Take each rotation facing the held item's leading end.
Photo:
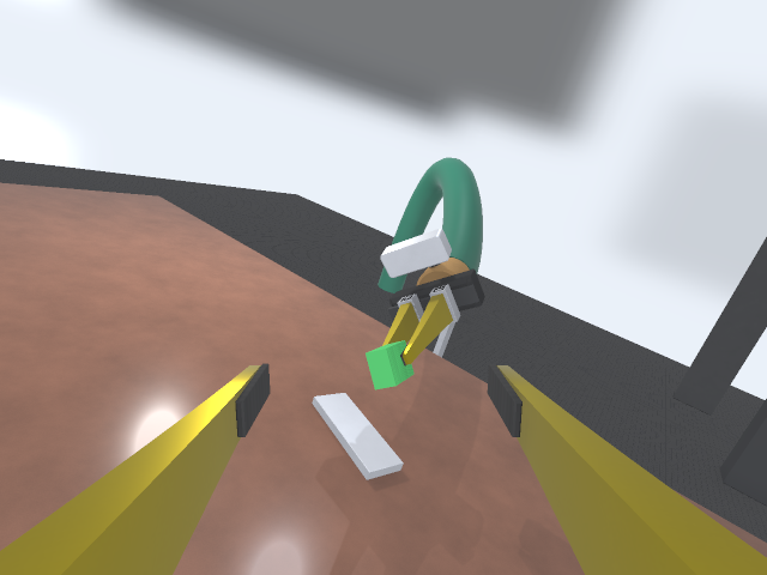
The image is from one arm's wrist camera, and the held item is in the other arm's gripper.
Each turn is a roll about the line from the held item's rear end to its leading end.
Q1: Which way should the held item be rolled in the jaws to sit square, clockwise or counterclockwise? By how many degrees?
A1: 0°
